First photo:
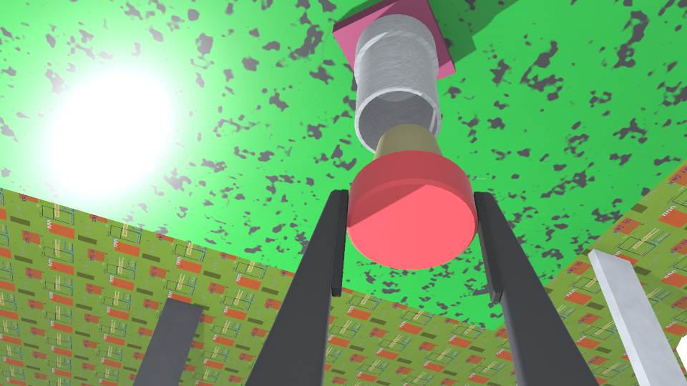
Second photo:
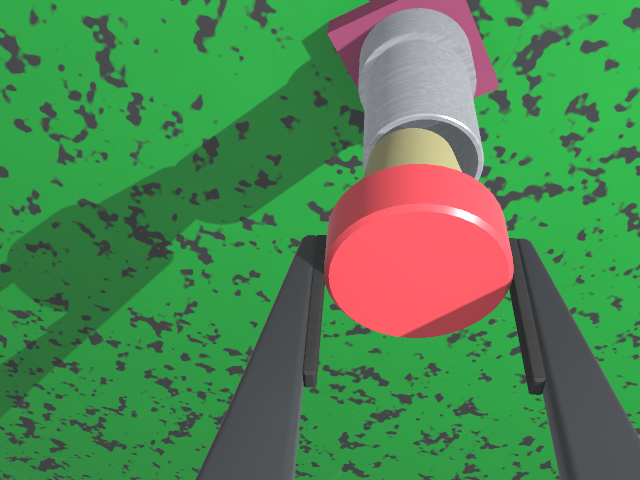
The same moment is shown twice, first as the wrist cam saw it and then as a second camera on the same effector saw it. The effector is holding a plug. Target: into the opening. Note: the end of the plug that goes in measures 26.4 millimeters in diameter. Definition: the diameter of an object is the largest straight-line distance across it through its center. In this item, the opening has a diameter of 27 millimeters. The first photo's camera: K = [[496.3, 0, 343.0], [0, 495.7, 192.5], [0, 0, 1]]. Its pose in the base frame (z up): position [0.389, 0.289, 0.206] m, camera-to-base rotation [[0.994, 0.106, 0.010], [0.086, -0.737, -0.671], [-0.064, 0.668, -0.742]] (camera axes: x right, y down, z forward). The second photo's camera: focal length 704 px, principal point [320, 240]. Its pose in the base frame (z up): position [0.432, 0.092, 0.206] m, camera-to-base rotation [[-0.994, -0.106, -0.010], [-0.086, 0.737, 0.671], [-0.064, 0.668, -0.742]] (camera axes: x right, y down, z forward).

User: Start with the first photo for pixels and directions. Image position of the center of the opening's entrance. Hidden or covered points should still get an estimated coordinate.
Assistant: [397, 125]

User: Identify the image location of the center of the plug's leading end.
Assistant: [407, 148]

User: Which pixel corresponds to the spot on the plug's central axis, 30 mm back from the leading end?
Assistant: [410, 209]

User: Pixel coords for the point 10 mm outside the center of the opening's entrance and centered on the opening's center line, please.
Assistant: [398, 142]

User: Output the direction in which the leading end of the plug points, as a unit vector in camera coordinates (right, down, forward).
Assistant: [0.06, -0.67, 0.74]

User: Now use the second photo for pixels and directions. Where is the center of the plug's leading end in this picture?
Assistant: [411, 164]

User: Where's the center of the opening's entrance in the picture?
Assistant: [422, 166]

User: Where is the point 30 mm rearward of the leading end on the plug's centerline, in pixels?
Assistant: [415, 250]

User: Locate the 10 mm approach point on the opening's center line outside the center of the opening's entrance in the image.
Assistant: [424, 190]

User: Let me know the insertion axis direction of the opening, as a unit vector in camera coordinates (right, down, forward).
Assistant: [0.06, -0.67, 0.74]

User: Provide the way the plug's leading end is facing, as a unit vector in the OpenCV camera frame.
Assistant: [0.06, -0.67, 0.74]

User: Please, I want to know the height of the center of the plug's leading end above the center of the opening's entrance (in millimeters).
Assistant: 6.5 mm

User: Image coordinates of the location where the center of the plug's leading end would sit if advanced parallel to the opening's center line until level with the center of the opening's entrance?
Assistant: [410, 148]

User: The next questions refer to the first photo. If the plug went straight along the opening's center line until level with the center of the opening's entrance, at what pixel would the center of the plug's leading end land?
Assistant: [406, 137]

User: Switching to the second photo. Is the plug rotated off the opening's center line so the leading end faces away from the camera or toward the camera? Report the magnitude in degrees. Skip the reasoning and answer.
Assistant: 0°

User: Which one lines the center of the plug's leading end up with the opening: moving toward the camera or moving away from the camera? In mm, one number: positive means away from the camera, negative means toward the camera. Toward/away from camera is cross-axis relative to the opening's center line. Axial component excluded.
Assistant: 5.5

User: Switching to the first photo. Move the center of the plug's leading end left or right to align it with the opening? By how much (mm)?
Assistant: left, 2.9 mm

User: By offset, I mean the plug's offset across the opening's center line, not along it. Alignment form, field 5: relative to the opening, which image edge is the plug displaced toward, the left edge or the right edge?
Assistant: Right edge

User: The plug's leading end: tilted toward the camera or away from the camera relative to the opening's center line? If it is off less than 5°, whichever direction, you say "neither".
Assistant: neither
